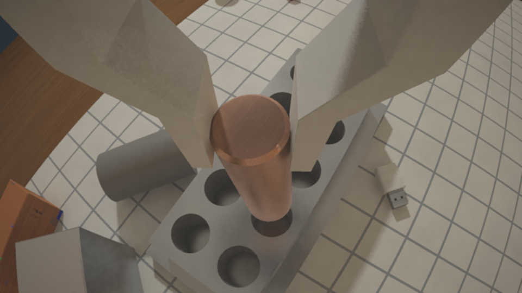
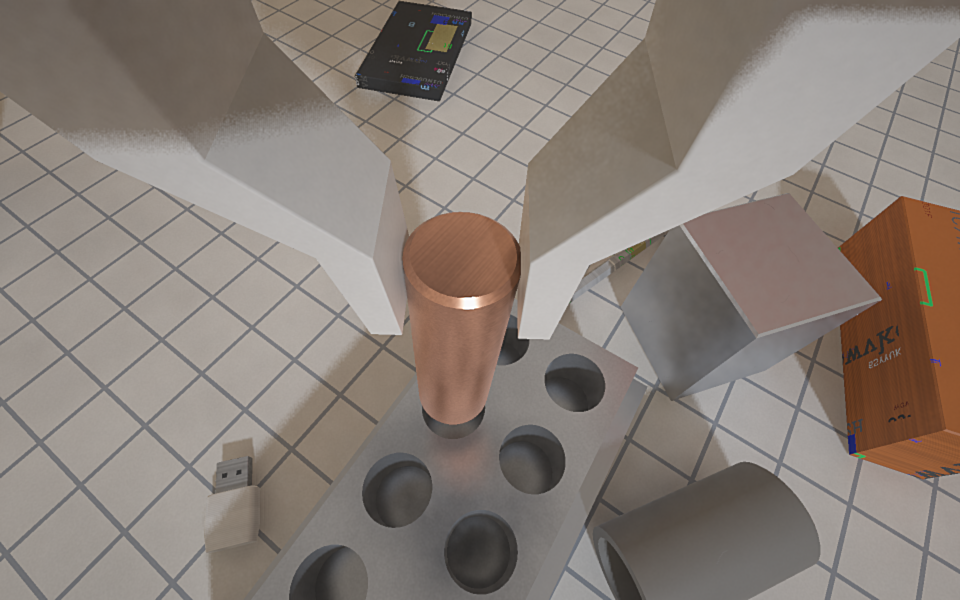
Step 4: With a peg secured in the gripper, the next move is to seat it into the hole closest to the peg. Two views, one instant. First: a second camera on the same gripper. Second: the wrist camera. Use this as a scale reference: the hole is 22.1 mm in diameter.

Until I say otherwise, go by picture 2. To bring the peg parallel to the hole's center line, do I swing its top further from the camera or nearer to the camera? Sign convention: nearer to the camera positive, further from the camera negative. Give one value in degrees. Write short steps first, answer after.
If it were straight, the peg would be seen about 18° from end-on
It's seen about 20° from end-on
Its top leans 20 - 18 = 2° further from the camera, so its tip points nearer to the camera
Answer: 2
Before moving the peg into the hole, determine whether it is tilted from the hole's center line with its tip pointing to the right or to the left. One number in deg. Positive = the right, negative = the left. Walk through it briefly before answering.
Tip at x=453, y=391
50 mm back along its center line: x=459, y=307
If it were straight, that would be at x=448, y=311
The difference has a component of 11.3 px to the right
At about 4.96 px/mm, that's 11.3 / 4.96 = 2.3 mm
Its top leans asin(2.3 / 50) = 3° that way, so its tip points to the left
Answer: -3
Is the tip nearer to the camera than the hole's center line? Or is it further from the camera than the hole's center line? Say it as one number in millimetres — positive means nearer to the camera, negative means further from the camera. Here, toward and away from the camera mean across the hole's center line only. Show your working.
Picture 2: tip at x=453, y=391, hole at x=453, y=406
Picture 1: tip at x=269, y=200, hole at x=271, y=216
Let g be the gap along the axis, d the offset away from picture 2's camera, and s the offset to the right in picture 2
s ≈ 0.3 mm
In picture 2 it looks 4.4 mm out along the axis: 0.28 g + 0.96 d = 4.4
In picture 1 it looks 7.7 mm out along the axis: 0.24 g - 0.97 d = 7.7
Solving: g = 23.2 mm, d = -2.2 mm
Answer: 2.2
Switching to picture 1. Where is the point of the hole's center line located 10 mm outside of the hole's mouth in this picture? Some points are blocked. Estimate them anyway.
x=271, y=211
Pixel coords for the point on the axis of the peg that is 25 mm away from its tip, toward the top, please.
x=264, y=182
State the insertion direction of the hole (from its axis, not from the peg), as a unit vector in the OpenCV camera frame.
[0.05, 0.46, 0.89]
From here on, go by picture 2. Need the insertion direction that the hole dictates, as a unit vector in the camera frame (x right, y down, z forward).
[-0.03, 0.50, 0.87]
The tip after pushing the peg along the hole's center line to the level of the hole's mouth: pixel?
x=454, y=412
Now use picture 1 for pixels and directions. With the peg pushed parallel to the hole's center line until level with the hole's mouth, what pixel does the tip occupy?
x=270, y=212
